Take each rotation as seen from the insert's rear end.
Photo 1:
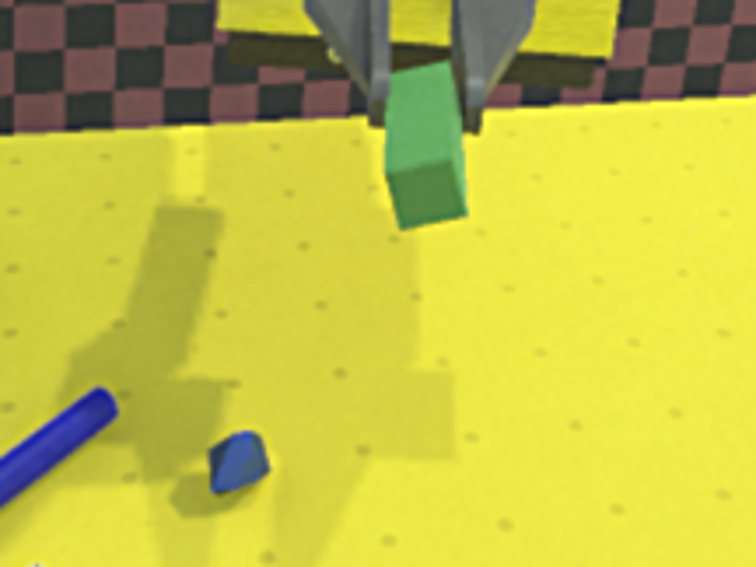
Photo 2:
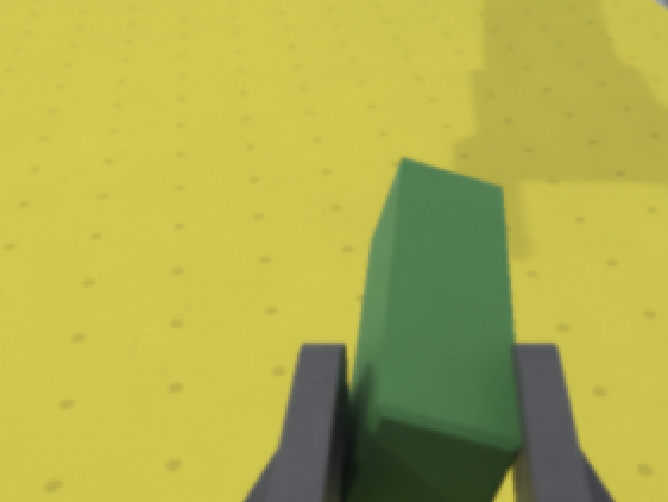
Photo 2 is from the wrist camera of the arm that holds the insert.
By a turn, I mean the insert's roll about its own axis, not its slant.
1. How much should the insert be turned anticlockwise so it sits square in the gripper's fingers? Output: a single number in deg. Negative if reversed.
18.3

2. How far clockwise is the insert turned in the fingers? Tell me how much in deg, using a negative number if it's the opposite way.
18.3
